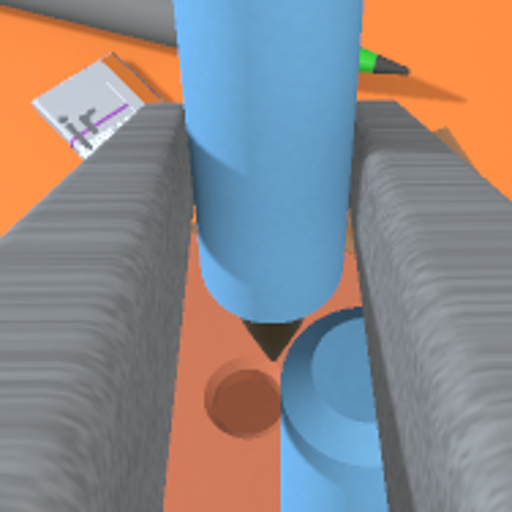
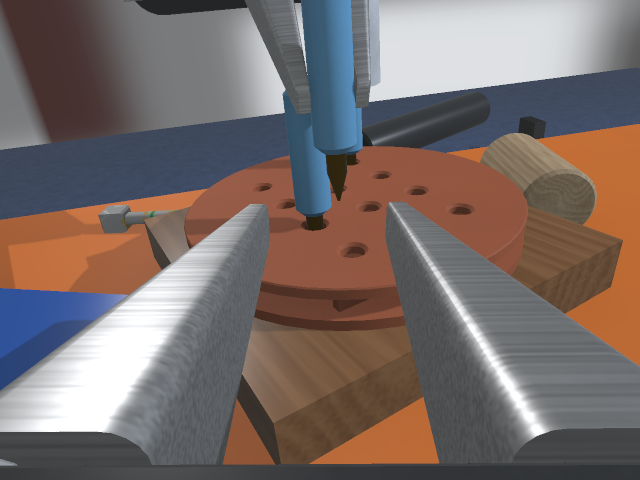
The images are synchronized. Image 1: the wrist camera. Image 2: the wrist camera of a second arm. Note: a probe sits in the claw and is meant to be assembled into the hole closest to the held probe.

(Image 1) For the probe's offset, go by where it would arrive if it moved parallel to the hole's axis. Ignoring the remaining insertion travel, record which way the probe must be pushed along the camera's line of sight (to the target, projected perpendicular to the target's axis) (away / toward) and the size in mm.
Away, 3.3 mm
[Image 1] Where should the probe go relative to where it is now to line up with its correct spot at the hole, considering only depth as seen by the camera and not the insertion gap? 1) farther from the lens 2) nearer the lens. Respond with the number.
1
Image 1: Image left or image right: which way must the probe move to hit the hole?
Image left
